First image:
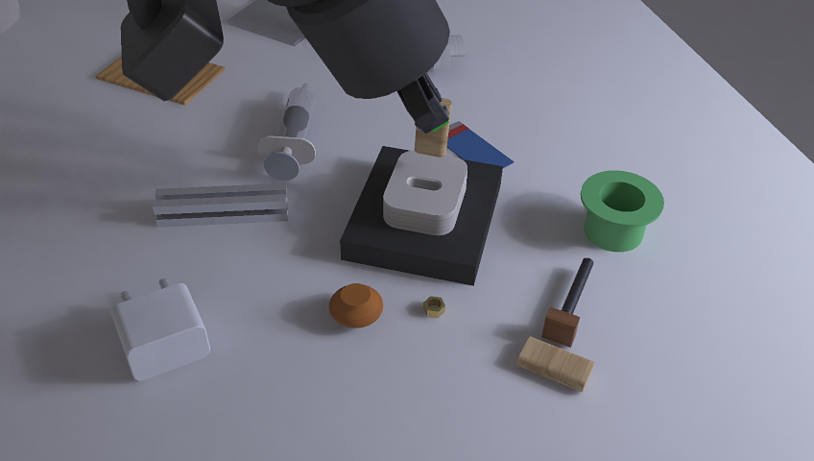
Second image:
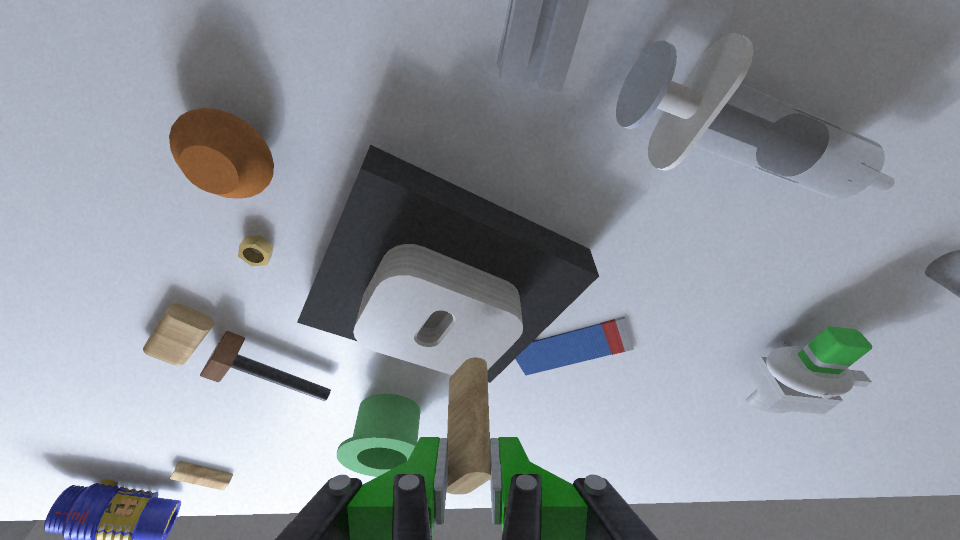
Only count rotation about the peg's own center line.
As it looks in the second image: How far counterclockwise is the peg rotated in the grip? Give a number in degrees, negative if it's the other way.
-28
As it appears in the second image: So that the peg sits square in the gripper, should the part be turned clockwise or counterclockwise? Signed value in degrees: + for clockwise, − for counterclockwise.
-28
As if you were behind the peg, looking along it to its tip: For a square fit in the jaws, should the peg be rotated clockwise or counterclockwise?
Counterclockwise
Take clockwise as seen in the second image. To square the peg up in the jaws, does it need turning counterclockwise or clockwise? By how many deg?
Counterclockwise, 28°
